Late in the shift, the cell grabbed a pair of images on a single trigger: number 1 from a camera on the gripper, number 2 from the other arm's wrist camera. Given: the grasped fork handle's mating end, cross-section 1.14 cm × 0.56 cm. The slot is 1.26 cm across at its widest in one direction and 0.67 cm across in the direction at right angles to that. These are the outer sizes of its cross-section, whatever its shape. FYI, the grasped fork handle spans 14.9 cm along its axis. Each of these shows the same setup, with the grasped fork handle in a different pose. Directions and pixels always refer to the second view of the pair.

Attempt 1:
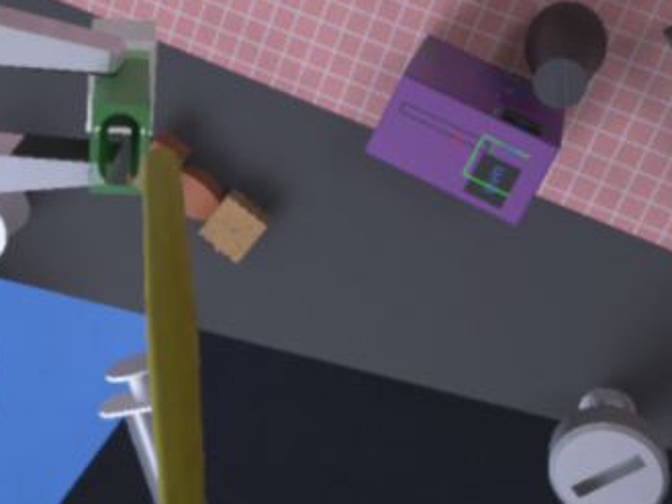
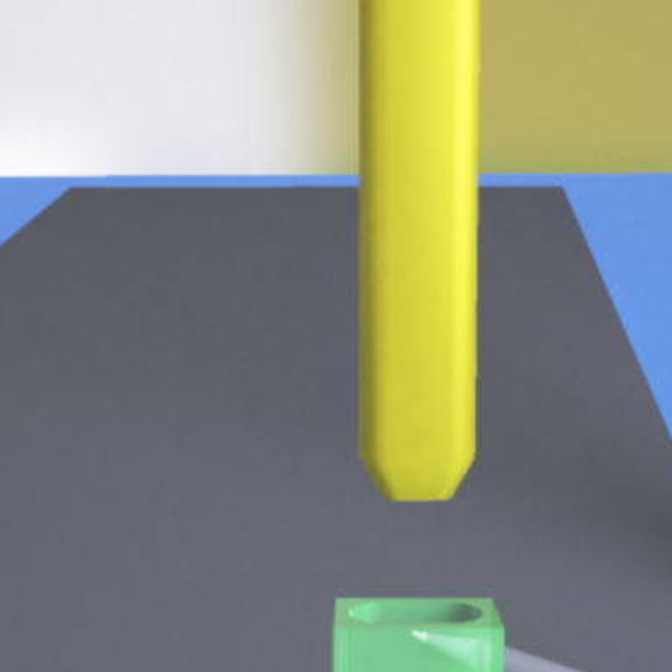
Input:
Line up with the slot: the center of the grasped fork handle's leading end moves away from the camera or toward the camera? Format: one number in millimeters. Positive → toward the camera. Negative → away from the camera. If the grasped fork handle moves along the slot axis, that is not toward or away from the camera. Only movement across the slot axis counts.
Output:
7
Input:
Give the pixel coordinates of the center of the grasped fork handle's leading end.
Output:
(416, 497)
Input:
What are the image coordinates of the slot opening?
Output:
(416, 612)

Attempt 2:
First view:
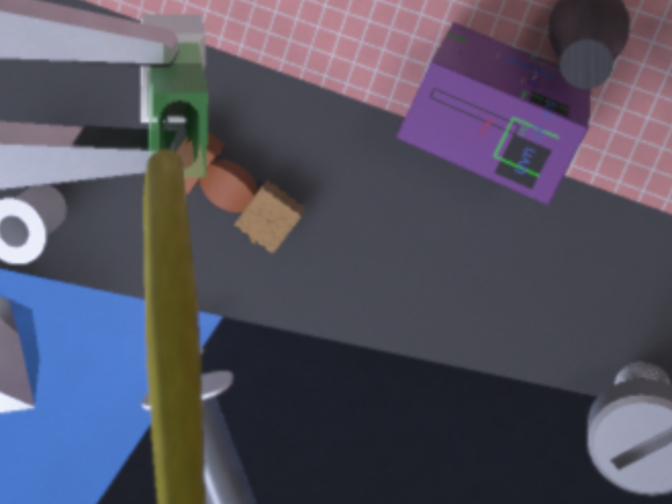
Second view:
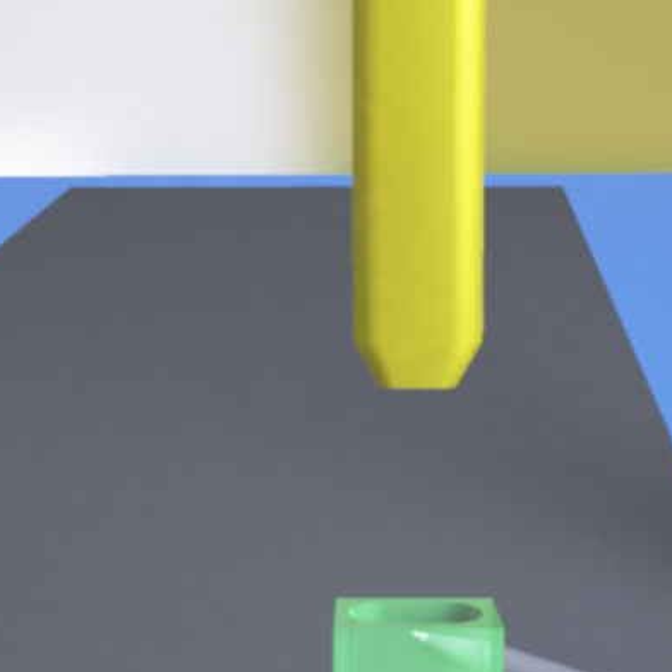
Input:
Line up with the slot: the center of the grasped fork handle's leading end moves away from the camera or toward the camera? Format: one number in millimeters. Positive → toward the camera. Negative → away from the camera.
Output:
-3
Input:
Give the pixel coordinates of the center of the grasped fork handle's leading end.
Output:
(417, 386)
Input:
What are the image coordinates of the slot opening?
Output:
(416, 612)
